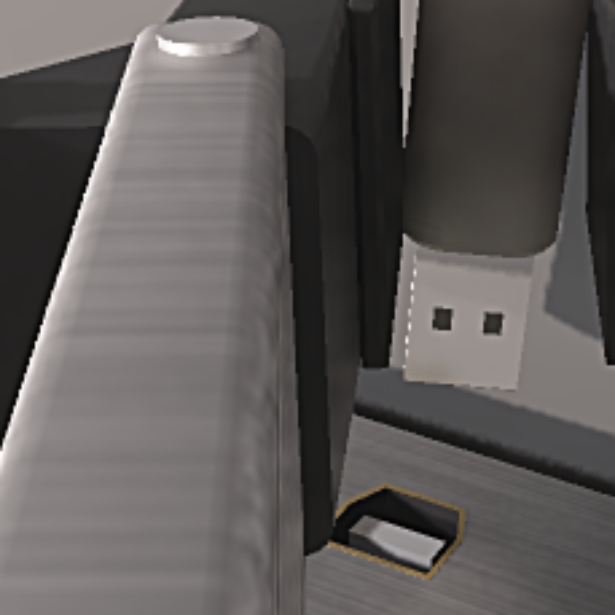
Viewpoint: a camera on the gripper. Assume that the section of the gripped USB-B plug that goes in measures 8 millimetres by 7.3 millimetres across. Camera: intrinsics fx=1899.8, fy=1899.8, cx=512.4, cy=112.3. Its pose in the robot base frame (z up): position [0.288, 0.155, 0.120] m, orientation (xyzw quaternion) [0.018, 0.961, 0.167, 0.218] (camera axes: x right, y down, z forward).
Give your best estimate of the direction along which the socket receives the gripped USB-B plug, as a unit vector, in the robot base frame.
[0.20, 0.98, 0.00]

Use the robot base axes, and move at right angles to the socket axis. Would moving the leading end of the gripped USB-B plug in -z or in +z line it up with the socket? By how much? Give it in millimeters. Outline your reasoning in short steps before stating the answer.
Move right ≈ -3.7 mm, along [-0.89, 0.18, -0.42]
Move away from the camera ≈ -9.4 mm, along [0.41, -0.08, -0.91]
z: -3.7 × -0.42 + -9.4 × -0.91 = 10.1 mm
So: 10.1 mm +z

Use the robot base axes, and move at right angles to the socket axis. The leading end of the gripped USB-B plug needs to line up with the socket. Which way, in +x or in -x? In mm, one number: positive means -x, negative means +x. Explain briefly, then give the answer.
Move right ≈ -3.7 mm, along [-0.89, 0.18, -0.42]
Move away from the camera ≈ -9.4 mm, along [0.41, -0.08, -0.91]
x: -3.7 × -0.89 + -9.4 × 0.41 = -0.6 mm
So: 0.6

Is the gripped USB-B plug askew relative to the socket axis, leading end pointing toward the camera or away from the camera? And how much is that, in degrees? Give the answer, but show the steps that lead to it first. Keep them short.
If it were straight, the gripped USB-B plug would be seen about 60° from end-on
It's seen about 55° from end-on
Its tail end leans 60 - 55 = 5° toward the camera, so its leading end points away from the camera
So: 5° away

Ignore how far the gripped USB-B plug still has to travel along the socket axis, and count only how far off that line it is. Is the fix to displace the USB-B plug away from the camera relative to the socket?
No

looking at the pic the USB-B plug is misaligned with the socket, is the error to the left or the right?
to the right

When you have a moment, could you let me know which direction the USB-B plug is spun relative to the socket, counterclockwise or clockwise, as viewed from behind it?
Counterclockwise

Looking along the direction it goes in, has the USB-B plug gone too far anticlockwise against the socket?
Yes
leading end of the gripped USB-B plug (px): [460, 358]
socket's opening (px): [397, 527]
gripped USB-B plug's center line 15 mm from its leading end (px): [481, 179]
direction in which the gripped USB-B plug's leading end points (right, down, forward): [-0.11, 0.88, 0.46]
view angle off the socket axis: 55°
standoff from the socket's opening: 8.2 mm
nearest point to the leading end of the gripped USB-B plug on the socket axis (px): [403, 425]
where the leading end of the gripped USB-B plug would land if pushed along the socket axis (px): [454, 454]
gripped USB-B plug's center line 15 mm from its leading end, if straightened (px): [474, 170]
